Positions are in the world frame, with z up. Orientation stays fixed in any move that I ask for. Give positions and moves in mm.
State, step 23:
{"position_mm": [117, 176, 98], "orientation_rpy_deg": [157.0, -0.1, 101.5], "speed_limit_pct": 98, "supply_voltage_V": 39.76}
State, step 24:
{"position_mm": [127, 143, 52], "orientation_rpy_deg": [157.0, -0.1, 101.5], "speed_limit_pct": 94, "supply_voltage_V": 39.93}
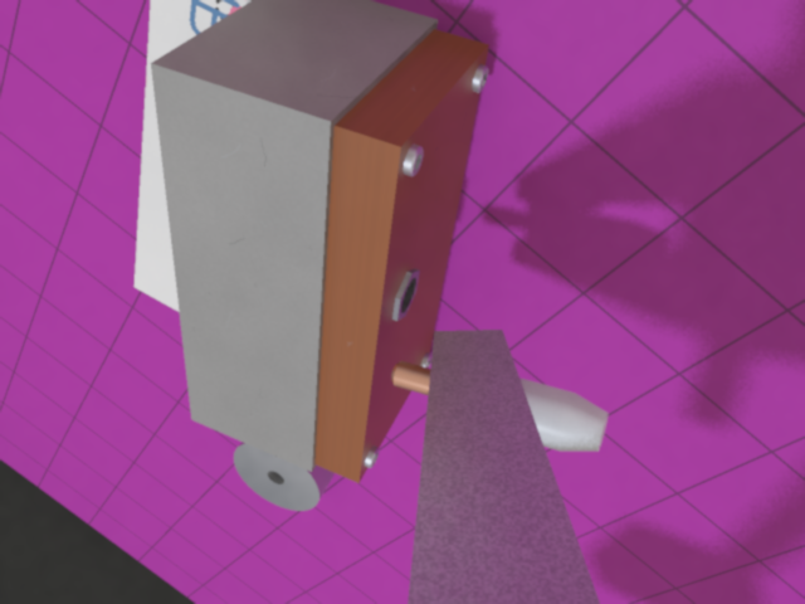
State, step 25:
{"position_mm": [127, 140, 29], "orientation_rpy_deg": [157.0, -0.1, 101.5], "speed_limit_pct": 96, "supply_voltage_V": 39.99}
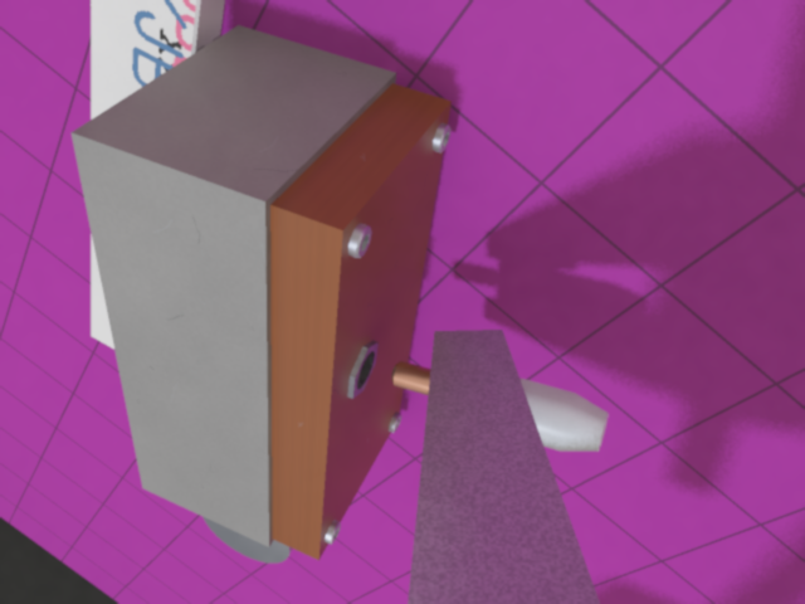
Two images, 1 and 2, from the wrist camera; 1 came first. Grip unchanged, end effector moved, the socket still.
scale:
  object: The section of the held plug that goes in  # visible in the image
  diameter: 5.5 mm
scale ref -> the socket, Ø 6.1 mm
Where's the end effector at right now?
[127, 140, 29]
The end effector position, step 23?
[117, 176, 98]
